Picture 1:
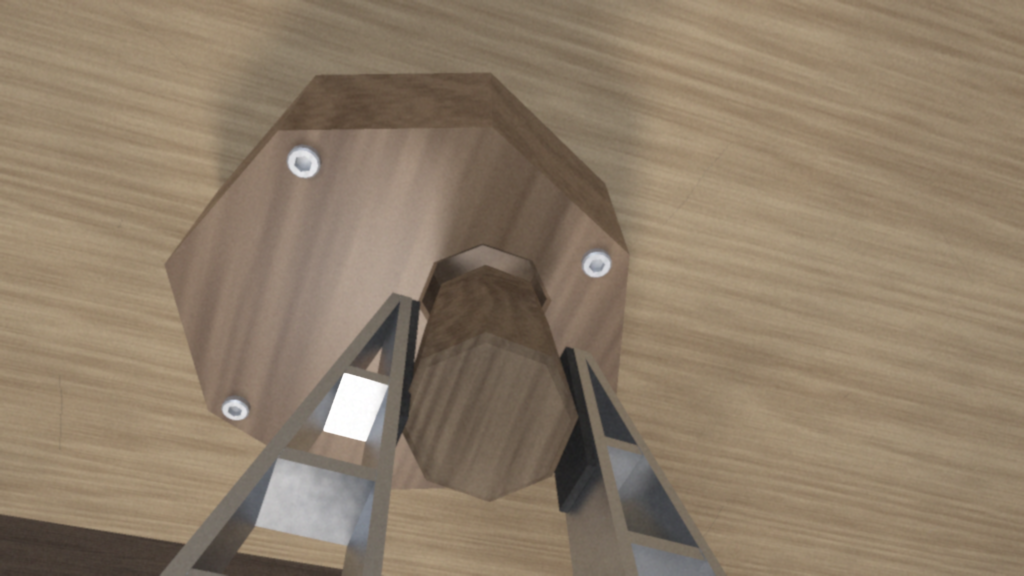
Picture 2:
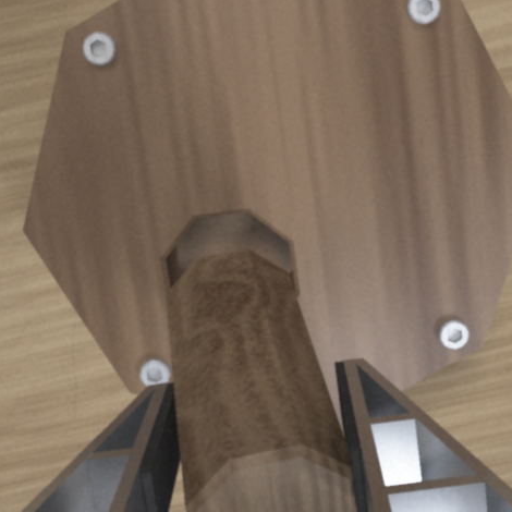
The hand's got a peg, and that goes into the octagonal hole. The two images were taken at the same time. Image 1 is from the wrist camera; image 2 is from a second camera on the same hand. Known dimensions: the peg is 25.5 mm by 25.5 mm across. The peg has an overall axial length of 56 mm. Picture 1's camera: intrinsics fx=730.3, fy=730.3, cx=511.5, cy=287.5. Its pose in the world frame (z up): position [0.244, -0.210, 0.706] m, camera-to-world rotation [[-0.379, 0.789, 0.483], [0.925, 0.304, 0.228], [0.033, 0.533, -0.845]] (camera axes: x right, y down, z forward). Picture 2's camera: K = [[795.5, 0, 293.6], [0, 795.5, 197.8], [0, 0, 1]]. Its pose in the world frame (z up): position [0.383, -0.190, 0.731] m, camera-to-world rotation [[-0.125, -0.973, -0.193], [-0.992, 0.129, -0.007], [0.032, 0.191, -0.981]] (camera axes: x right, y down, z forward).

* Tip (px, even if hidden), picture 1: [487, 323]
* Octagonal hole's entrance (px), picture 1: [484, 302]
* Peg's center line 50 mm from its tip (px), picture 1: [487, 407]
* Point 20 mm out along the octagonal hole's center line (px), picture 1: [484, 353]
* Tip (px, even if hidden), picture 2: [229, 300]
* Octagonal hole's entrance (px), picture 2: [230, 276]
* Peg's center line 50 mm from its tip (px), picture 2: [269, 486]
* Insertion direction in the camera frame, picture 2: [-0.03, -0.19, 0.98]
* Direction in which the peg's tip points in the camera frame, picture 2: [-0.19, -0.47, 0.86]
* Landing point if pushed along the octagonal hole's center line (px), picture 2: [232, 284]
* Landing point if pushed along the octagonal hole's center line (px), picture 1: [486, 296]

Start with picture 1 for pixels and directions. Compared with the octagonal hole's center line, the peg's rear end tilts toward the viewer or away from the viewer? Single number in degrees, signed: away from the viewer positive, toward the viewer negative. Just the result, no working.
-19.7

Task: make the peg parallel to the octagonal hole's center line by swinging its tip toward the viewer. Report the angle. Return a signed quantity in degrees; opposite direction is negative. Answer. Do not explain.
19.7

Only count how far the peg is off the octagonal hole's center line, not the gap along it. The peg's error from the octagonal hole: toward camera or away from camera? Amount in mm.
Toward camera, 1.8 mm.

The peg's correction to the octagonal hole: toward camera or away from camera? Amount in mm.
Away from camera, 1.8 mm.

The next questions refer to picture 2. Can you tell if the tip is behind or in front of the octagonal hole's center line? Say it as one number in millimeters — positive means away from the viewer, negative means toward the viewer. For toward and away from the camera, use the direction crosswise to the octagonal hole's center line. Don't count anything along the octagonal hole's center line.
1.8
